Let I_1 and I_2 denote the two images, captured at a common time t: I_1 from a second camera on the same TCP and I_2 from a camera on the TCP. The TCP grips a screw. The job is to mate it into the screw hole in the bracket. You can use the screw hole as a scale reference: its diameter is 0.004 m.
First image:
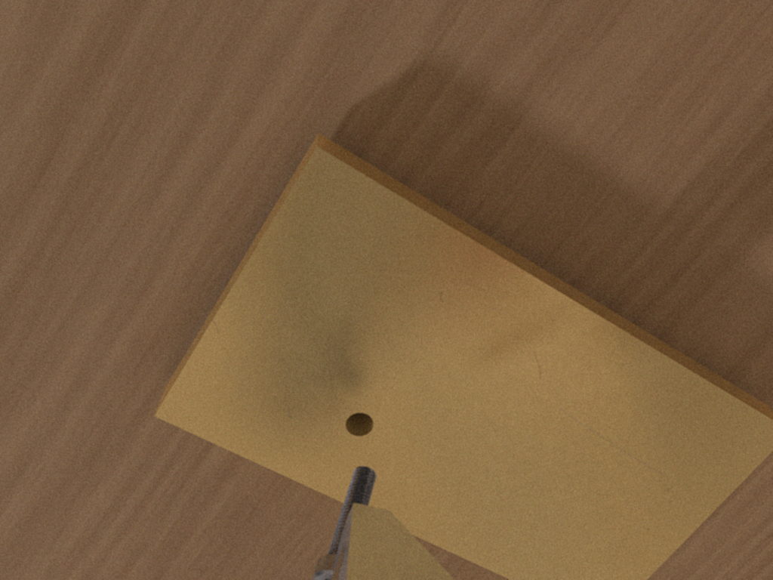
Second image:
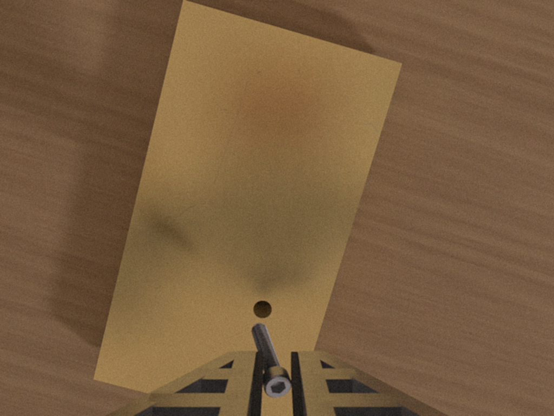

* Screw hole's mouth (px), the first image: [359, 424]
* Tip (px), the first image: [365, 473]
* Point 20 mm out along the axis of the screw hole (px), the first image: [364, 522]
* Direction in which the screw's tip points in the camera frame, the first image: [0.20, -0.54, 0.82]
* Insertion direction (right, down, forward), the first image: [-0.06, -0.41, 0.91]
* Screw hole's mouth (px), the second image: [262, 309]
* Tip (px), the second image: [258, 329]
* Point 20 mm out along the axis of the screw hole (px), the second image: [259, 350]
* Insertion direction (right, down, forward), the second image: [0.00, -0.17, 0.98]
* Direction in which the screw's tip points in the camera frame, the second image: [-0.22, -0.36, 0.91]
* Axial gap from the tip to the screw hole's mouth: 11 mm
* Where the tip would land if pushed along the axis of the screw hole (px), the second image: [260, 308]
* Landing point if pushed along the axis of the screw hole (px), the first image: [362, 422]

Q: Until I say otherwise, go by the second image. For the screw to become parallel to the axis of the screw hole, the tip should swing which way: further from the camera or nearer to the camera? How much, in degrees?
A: Further, 11 deg

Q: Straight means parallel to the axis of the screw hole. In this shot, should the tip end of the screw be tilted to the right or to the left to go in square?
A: It should be tilted to the right.

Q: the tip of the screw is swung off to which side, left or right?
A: left

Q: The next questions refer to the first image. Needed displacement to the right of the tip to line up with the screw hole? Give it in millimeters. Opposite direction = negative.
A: 0
